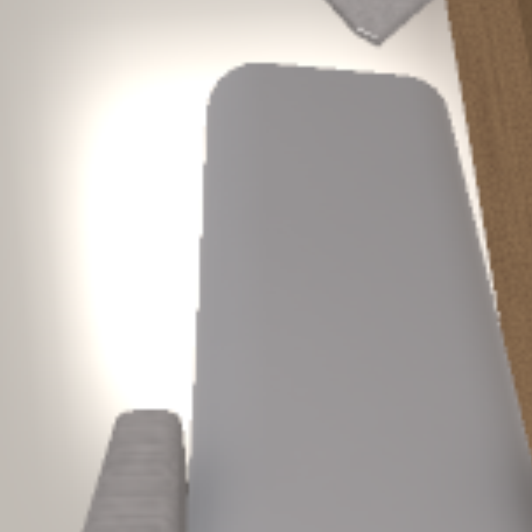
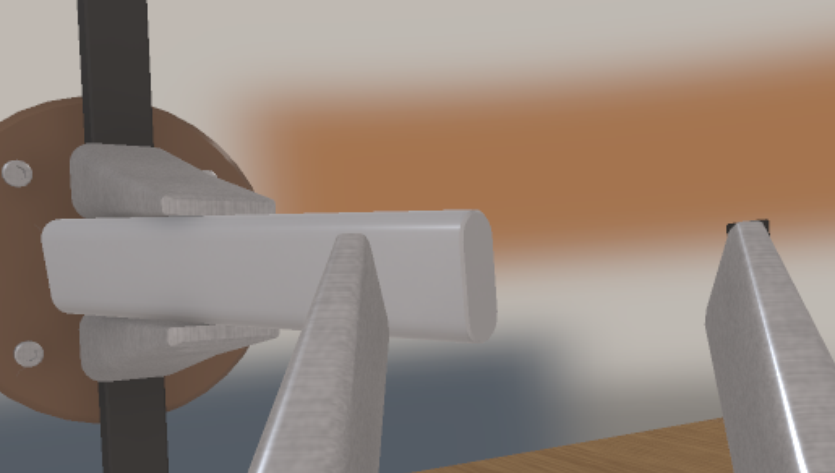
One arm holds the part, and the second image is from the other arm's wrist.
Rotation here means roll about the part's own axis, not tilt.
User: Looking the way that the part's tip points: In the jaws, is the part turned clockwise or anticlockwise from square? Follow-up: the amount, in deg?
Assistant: Clockwise, 7 degrees
